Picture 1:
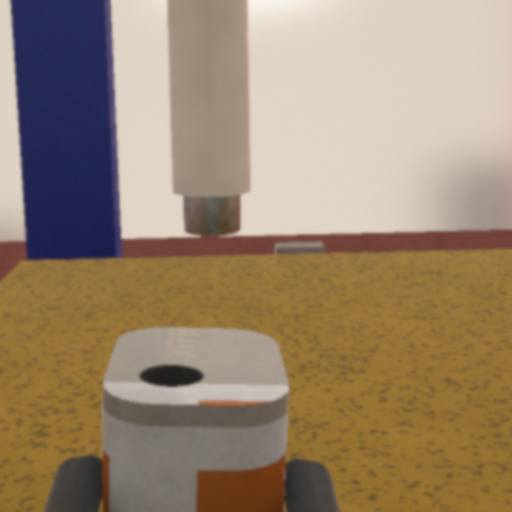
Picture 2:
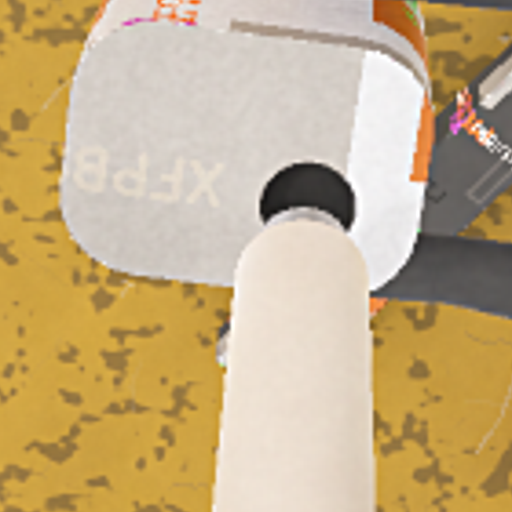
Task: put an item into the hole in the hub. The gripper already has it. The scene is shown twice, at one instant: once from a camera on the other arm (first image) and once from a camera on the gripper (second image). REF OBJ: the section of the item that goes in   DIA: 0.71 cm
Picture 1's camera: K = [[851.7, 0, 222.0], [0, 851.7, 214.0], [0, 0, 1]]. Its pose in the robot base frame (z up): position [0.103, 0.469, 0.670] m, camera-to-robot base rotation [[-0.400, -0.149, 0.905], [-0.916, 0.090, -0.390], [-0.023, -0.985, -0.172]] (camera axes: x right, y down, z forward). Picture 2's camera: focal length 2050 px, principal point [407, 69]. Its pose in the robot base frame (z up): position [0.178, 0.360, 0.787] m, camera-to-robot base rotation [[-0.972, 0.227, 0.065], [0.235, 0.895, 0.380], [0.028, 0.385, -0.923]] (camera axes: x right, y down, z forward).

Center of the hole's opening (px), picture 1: [171, 375]
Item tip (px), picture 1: [212, 230]
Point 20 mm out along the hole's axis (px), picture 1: [174, 220]
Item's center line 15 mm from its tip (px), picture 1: [209, 109]
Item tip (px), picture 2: [303, 247]
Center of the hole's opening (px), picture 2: [308, 207]
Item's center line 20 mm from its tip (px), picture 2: [298, 386]
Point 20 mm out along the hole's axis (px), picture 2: [303, 312]
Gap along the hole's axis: 19 mm
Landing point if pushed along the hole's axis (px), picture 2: [308, 155]
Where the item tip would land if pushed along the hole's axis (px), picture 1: [208, 374]
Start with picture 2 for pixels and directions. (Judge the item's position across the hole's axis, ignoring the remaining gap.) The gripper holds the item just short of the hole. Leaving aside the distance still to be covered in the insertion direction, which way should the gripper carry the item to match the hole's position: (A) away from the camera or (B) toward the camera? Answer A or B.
A
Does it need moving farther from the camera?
Yes.
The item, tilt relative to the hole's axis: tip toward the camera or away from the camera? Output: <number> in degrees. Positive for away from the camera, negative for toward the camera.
-3
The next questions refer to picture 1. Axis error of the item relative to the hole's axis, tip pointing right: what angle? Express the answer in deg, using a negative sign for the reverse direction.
3
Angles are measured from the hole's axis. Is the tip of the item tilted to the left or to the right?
The tip is tilted to the right.
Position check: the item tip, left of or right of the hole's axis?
Right
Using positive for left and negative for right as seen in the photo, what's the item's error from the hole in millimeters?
-5 mm
